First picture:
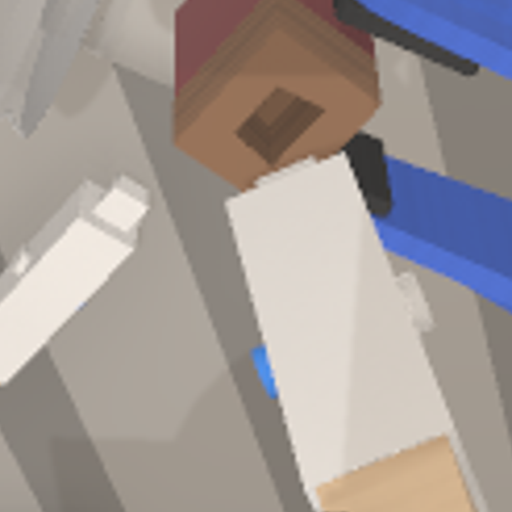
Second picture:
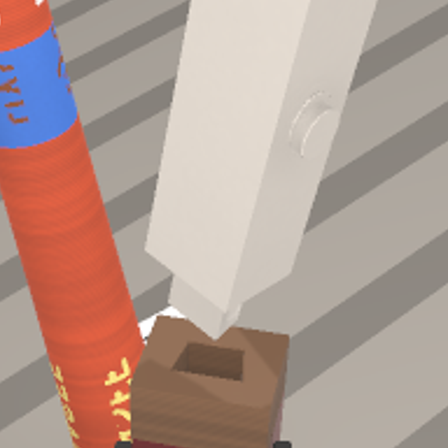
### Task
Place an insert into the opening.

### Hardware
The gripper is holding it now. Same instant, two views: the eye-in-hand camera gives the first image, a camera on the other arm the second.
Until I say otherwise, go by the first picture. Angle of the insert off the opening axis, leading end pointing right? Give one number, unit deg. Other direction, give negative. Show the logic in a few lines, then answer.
Leading end at (292, 186)
30 mm back along its center line: (352, 364)
If it were straight, that would be at (306, 409)
The difference has a component of 48.4 px right
At about 13.36 px/mm, that's 48.4 / 13.36 = 3.6 mm
Its tail end leans asin(3.6 / 30) = 7° that way, so its leading end points left
Final answer: -7
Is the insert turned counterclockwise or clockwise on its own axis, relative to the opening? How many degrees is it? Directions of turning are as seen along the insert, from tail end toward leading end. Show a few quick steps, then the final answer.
Across its leading end, its midline runs from (257, 200) to (327, 172)
Matched to the opening, that would run from (268, 214) to (315, 158)
So it's rolled about 30° clockwise
Final answer: 30° clockwise
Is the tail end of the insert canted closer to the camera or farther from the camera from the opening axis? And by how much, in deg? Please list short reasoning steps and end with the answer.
If it were straight, the insert would be seen about 33° from end-on
It's seen about 27° from end-on
Its tail end leans 33 - 27 = 6° closer to the camera, so its leading end points farther from the camera
Final answer: 6° closer
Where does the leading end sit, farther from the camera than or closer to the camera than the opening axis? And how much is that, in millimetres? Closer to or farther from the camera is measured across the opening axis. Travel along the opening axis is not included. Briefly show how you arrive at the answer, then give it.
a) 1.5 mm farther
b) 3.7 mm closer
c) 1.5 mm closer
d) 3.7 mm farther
The first picture: leading end at (292, 186), opening at (277, 125)
The second picture: leading end at (204, 314), opening at (211, 359)
Let g be the gap along the axis, d the offset away from the first picture's camera, and s the offset to the right in the first picture
s ≈ 1.0 mm
In the first picture it looks 5.2 mm out along the axis: 0.52 g + 0.85 d = 5.2
In the second picture it looks 4.5 mm out along the axis: 0.74 g - 0.34 d - 0.58 s = 4.5
Solving: g = 7.6 mm, d = 1.5 mm
Final answer: a
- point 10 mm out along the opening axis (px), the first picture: (280, 188)
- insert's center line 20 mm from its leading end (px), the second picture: (246, 147)
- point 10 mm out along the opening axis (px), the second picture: (213, 285)
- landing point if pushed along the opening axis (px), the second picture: (203, 369)
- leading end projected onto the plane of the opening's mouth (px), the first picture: (289, 139)
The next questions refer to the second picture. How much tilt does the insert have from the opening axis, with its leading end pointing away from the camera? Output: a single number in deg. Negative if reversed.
2
